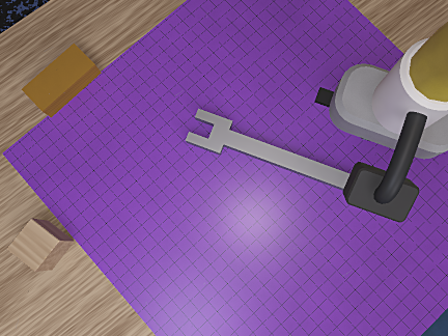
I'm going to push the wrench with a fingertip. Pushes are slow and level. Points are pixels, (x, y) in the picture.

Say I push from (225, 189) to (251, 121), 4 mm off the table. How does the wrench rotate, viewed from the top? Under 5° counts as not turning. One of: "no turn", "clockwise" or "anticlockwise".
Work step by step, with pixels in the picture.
In the picture, it goes mostly up.
The center of mass is at (273, 155).
The push's line passes left of the center of mass.
Pushing up, left of the center of mass, turns it clockwise.
Answer: clockwise
